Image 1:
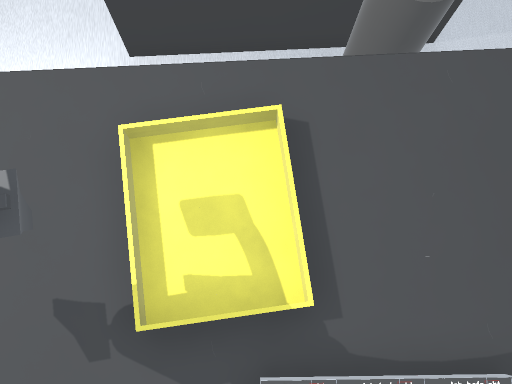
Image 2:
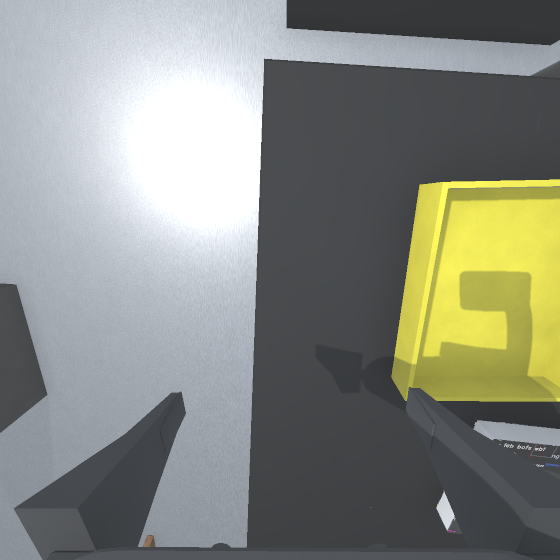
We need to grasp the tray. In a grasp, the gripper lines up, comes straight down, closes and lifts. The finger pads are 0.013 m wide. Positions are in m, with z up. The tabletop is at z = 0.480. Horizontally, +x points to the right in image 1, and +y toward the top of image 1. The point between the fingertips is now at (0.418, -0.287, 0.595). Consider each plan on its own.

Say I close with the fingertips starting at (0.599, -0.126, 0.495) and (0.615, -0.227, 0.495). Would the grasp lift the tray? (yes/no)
yes

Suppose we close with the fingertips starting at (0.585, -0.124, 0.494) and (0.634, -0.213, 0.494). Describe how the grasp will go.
It's held firmly, and lifts cleanly.

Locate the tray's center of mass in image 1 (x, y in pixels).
(213, 216)

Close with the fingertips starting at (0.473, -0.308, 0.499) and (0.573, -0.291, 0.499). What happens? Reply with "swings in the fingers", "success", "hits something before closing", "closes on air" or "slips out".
success

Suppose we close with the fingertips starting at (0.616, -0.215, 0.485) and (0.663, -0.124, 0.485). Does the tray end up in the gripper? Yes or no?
Yes

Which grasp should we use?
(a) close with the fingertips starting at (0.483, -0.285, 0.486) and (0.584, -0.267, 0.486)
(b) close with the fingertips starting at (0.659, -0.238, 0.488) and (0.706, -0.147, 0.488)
(a)

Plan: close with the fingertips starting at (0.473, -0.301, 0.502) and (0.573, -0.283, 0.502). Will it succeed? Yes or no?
Yes
